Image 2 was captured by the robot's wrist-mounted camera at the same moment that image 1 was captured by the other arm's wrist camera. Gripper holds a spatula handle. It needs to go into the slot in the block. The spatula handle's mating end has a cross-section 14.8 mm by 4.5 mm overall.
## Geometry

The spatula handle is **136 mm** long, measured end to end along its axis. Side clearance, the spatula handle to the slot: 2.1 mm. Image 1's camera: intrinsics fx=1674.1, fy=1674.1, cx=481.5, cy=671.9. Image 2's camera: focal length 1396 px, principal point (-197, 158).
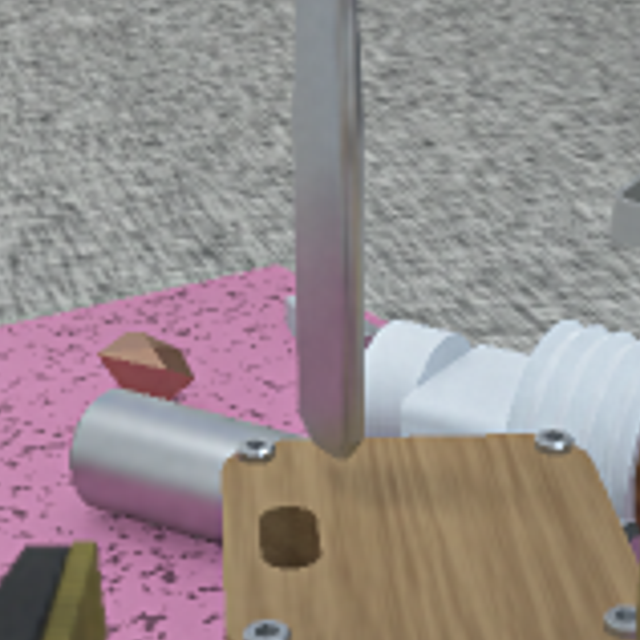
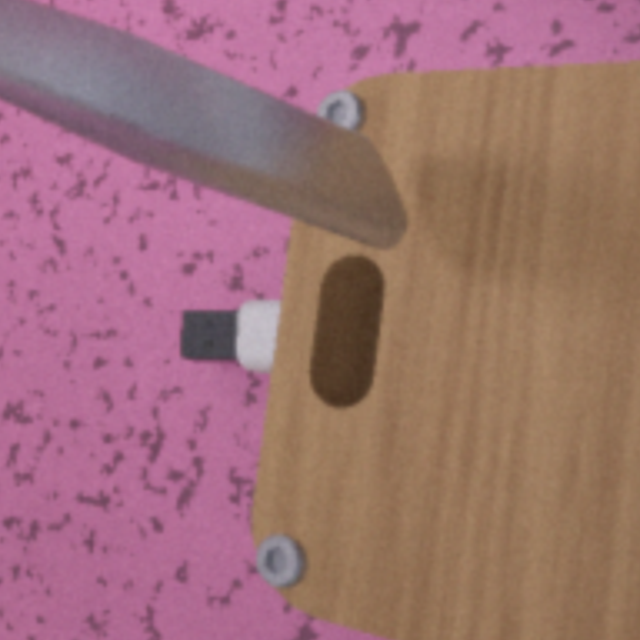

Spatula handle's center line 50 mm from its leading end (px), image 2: (115, 89)
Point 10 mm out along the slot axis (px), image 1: (287, 474)
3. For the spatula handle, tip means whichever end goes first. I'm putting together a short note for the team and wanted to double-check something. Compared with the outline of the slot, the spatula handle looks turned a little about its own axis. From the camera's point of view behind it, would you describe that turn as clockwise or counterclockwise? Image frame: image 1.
Counterclockwise
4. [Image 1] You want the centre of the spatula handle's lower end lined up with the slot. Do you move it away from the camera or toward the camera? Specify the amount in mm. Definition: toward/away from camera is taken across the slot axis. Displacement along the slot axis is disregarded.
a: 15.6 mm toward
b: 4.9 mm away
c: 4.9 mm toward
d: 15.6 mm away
a
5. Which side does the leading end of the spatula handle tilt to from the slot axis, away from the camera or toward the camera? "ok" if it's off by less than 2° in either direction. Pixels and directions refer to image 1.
ok
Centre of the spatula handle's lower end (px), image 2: (388, 198)
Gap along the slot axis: 6.5 mm
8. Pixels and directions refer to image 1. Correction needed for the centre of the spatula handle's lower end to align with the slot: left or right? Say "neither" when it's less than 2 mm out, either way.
Left
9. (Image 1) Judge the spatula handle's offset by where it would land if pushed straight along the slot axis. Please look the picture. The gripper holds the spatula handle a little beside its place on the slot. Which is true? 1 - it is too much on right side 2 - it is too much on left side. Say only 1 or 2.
1
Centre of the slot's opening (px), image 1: (289, 536)
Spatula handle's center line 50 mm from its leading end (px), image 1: (327, 111)
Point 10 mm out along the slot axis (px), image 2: (300, 317)
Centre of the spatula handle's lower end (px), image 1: (331, 448)
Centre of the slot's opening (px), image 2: (346, 330)
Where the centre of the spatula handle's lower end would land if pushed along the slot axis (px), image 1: (331, 487)
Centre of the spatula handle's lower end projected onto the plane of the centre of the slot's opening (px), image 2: (417, 210)
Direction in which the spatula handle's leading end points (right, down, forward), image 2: [0.77, 0.23, 0.60]
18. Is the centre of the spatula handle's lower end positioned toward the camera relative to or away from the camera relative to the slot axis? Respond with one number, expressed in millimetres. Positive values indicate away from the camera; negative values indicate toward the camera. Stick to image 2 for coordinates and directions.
-3.2
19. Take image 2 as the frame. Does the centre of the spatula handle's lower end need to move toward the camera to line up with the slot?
No
